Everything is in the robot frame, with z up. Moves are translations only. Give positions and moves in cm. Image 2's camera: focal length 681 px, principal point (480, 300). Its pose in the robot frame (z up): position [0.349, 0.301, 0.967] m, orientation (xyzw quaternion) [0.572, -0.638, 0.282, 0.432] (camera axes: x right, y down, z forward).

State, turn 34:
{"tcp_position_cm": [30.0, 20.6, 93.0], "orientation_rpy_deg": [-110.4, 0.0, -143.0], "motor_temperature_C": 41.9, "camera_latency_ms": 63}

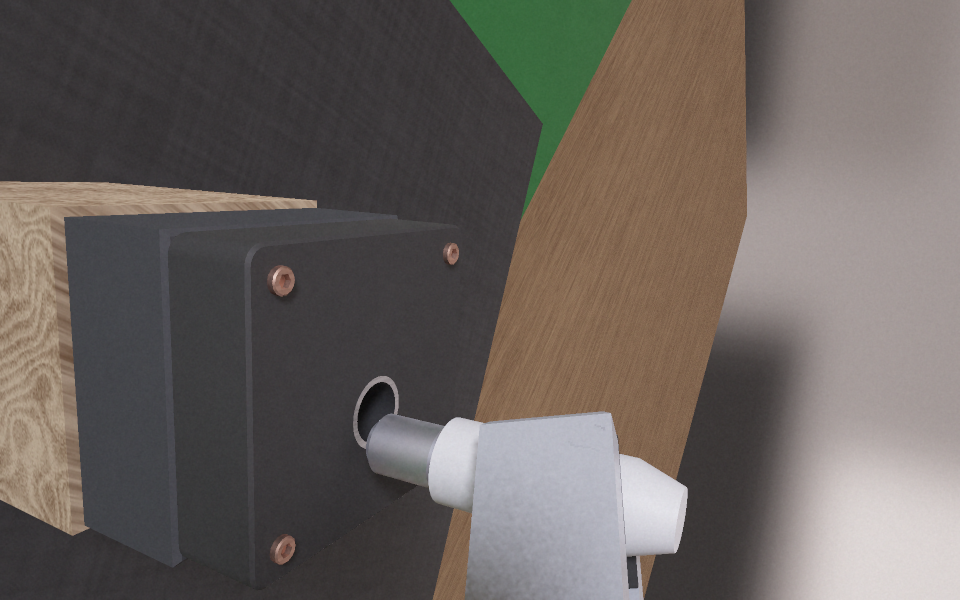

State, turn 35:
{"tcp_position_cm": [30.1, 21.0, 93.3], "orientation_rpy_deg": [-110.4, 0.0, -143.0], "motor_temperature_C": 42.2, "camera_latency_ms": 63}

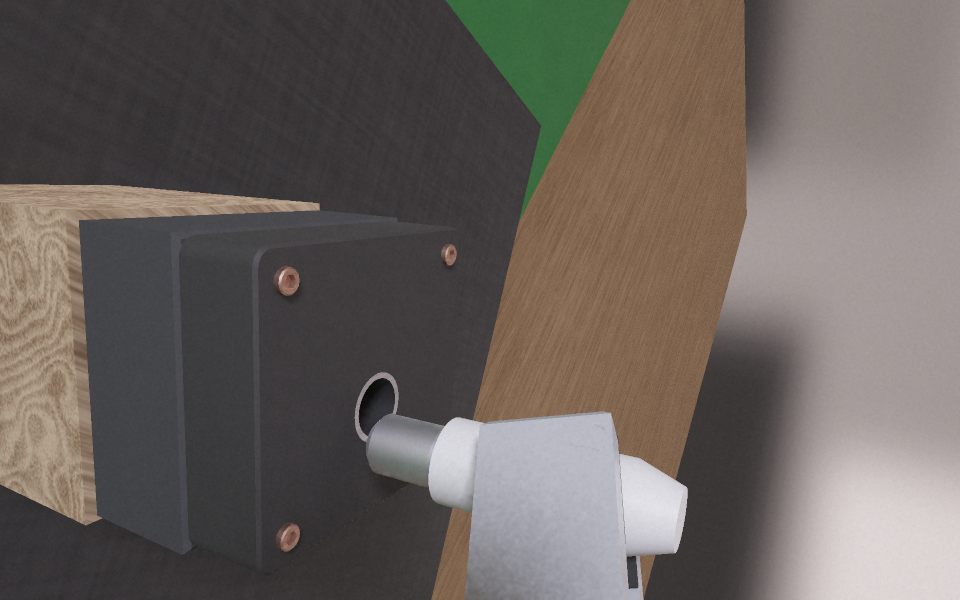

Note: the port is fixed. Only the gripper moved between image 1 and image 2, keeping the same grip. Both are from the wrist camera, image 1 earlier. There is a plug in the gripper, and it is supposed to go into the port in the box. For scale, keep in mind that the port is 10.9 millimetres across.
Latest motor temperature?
42.2 C
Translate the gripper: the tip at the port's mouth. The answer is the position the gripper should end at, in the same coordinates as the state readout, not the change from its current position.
[30.3, 20.2, 92.7]
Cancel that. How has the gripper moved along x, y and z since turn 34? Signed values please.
[0.1, 0.4, 0.3]
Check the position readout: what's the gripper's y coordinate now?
21.0 cm
